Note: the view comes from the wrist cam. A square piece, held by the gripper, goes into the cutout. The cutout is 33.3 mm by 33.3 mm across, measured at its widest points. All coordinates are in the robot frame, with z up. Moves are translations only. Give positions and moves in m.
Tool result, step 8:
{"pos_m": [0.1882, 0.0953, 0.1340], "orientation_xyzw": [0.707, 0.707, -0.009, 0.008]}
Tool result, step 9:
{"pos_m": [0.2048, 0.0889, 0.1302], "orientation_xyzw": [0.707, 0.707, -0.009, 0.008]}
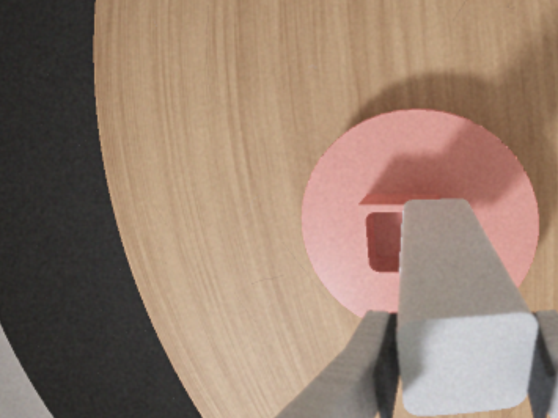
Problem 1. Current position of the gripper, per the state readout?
[0.2048, 0.0889, 0.1302]
